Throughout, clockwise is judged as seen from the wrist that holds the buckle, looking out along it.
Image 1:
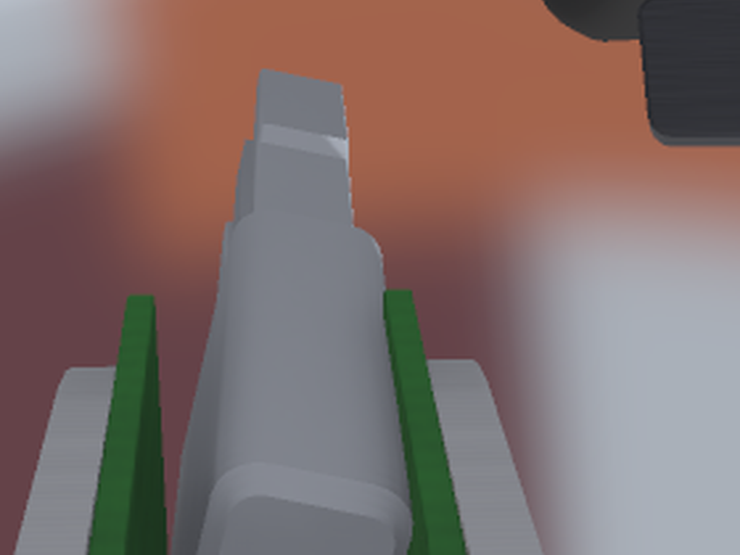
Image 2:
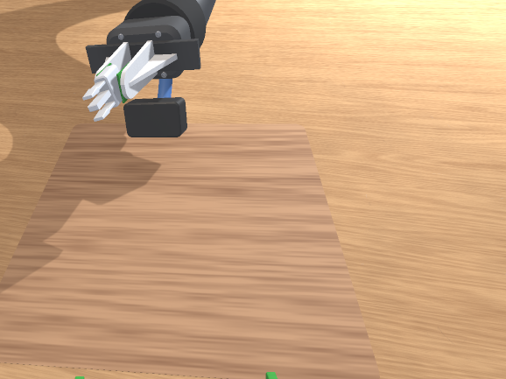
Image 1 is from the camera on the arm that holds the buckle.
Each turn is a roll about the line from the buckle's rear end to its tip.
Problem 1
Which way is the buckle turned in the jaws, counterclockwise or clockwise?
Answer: Clockwise
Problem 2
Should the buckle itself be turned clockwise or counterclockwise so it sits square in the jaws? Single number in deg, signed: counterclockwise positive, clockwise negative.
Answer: 13
